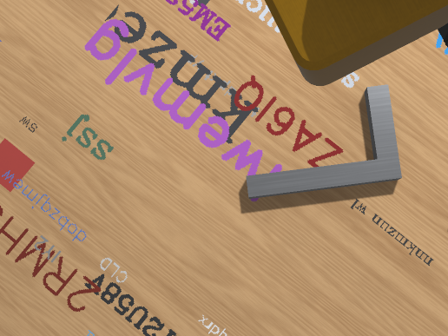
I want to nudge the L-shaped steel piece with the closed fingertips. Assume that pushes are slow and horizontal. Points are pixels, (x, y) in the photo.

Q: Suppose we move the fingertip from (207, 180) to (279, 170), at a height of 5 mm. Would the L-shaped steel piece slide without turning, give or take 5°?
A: Yes.

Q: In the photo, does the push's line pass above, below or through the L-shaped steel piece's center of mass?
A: Through it

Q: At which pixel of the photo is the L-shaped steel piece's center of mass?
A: (342, 160)

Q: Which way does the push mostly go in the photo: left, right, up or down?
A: right
